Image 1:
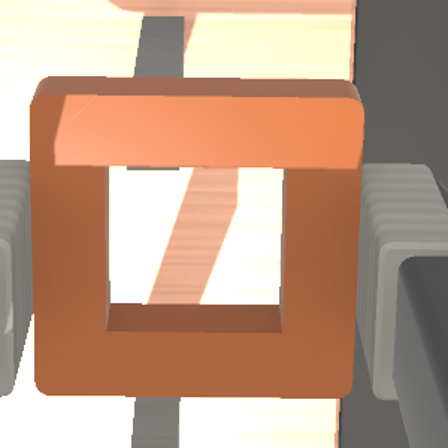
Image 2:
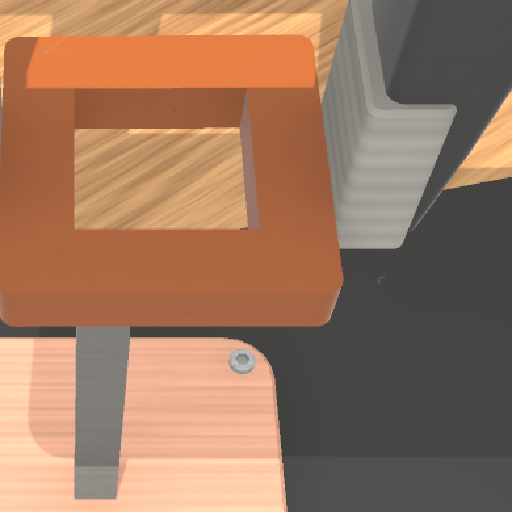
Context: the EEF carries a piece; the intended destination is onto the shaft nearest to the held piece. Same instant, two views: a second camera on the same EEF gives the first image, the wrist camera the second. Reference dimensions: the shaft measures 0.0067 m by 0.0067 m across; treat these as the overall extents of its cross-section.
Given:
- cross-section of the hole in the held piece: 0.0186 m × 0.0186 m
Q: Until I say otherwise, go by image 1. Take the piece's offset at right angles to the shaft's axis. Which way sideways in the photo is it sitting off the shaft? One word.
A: right
